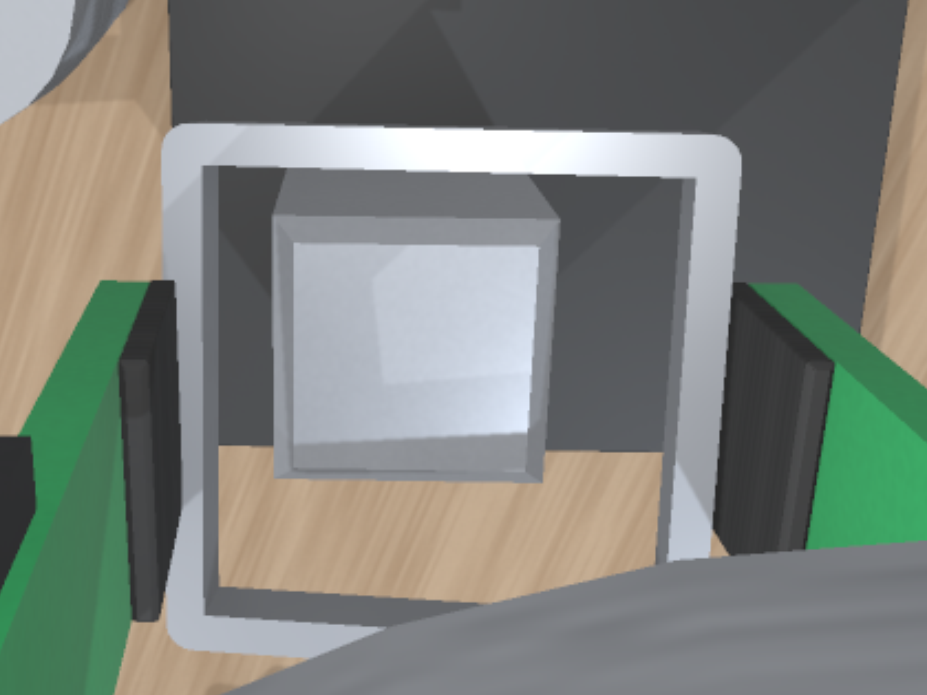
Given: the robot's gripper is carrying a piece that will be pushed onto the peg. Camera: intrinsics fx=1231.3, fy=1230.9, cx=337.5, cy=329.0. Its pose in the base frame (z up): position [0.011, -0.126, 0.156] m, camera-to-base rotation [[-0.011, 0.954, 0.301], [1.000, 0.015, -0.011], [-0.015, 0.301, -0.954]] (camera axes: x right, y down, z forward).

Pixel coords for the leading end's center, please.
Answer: [438, 390]
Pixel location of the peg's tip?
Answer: [412, 360]
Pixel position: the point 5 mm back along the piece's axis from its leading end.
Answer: [435, 406]
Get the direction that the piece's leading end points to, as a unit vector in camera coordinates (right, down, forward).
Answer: [0.12, -0.20, 0.97]
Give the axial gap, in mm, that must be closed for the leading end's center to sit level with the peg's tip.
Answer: 7.8 mm
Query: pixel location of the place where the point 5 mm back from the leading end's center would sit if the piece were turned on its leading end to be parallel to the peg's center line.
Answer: [442, 412]
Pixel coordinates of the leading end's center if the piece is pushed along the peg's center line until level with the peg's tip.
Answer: [432, 360]
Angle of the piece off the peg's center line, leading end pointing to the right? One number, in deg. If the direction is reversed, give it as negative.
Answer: 5
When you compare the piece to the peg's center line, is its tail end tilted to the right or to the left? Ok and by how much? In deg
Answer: left, 5°
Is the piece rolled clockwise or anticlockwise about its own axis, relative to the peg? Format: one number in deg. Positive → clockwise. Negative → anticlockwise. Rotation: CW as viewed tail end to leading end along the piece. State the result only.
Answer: 0
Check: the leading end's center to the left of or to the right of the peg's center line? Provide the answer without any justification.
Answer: right
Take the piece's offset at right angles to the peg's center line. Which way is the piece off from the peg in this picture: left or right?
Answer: right
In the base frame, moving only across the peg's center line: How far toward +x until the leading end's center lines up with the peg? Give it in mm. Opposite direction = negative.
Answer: 0.1
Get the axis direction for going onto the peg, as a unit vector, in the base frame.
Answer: [0.00, 0.00, -1.00]
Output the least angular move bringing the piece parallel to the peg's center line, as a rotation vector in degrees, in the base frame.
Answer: [-6, 6, 0]
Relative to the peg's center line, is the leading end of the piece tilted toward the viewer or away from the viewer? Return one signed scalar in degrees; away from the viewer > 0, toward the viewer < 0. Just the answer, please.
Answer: 7
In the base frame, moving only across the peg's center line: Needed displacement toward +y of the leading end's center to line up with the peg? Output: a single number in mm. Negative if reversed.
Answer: -1.8
